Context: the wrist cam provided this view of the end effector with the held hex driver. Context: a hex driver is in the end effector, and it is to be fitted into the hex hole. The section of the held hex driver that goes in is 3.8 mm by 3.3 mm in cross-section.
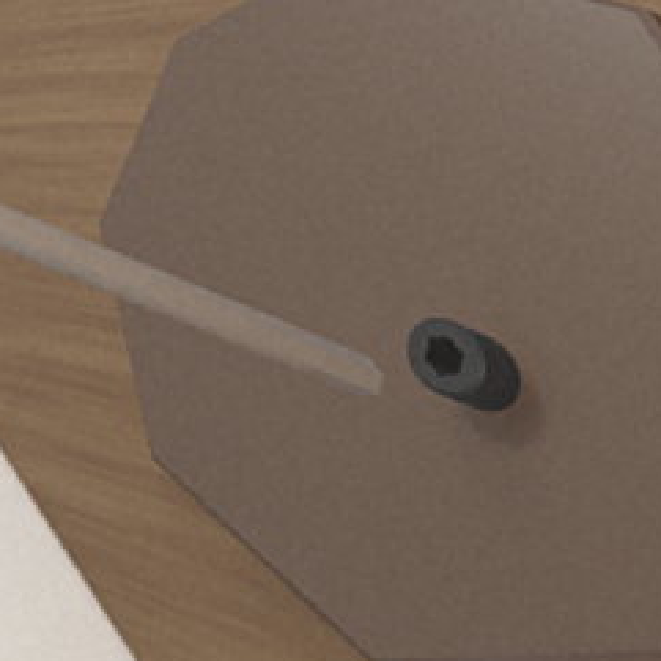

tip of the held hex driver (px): [366, 376]
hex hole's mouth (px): [442, 355]
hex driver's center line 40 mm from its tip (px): [48, 246]
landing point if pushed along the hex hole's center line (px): [514, 437]

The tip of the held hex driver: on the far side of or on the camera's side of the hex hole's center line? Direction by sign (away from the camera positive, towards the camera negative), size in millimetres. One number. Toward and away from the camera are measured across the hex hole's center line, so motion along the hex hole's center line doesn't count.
-7.8

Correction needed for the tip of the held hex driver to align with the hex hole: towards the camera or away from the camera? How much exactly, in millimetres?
away, 7.8 mm
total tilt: 0 degrees
